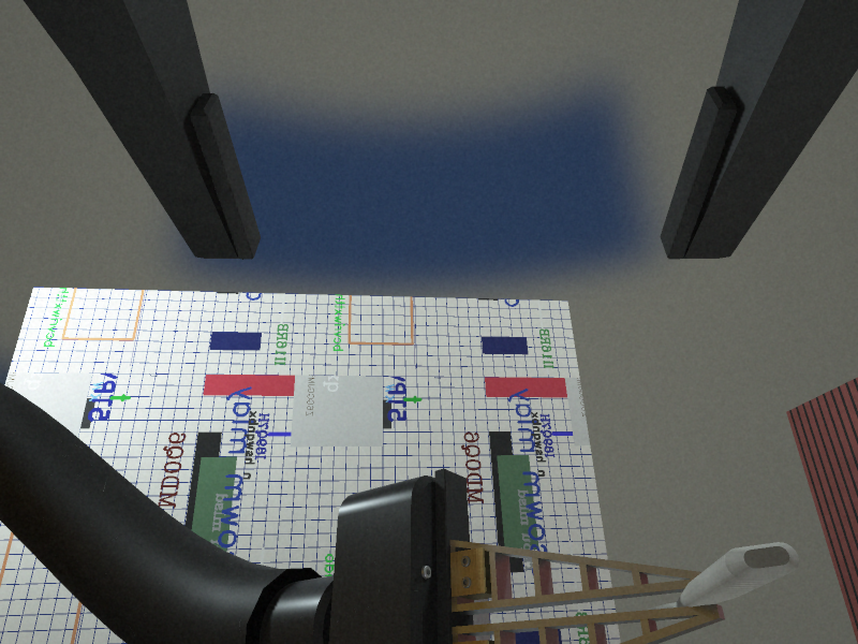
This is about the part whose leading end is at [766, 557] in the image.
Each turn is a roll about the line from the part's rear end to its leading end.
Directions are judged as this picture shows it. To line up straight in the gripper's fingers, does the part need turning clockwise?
yes

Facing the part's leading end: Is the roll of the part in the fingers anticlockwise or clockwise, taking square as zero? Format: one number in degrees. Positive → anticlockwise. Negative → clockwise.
+4.8

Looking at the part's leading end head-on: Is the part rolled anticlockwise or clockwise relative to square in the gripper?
anticlockwise
